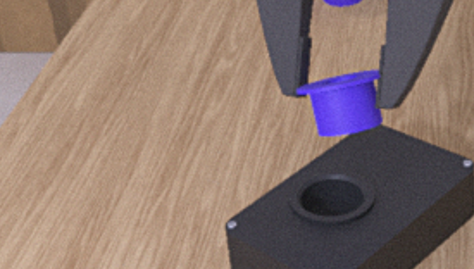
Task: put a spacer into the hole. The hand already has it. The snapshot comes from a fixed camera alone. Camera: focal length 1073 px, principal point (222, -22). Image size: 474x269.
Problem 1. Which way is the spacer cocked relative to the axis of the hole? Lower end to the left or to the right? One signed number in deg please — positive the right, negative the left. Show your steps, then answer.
Lower end at (350, 128)
20 mm back along its center line: (342, 89)
If it were straight, that would be at (348, 94)
The difference has a component of 5.7 px to the left
At about 2.0 px/mm, that's 5.7 / 2.0 = 2.8 mm
Its top leans asin(2.8 / 20) = 8° that way, so its lower end points to the right
Answer: 8
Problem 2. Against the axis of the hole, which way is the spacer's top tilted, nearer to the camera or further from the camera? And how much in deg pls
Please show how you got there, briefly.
If it were straight, the spacer would be seen about 57° from end-on
It's seen about 82° from end-on
Its top leans 82 - 57 = 25° further from the camera, so its lower end points nearer to the camera
Answer: 25° further
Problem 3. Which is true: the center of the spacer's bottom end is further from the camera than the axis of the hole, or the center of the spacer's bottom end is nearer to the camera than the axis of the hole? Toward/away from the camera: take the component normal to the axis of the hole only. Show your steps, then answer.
Lower end at (350, 128), hole at (331, 194)
Gap along the axis ≈ 44.0 mm
Pushed straight in, it lands at (356, 199)
Its miss has a component of 6.1 px nearer to the camera
Scale that way ≈ 1.14 px/mm
Offset = 6.1 / 1.14 = 5.4 mm
Answer: nearer
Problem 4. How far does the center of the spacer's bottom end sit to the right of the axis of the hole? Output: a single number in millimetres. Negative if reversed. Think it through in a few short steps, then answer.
Lower end at (350, 128), hole at (331, 194)
Gap along the axis ≈ 44.0 mm
Pushed straight in, it lands at (356, 199)
Its miss has a component of 24.0 px to the right
Scale that way ≈ 1.91 px/mm
Offset = 24.0 / 1.91 = 12.6 mm
Answer: 12.6
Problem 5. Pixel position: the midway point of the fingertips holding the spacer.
(339, 102)
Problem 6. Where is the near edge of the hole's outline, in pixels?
(332, 214)
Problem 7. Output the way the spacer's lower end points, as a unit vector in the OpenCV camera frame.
[0.22, 0.98, -0.01]
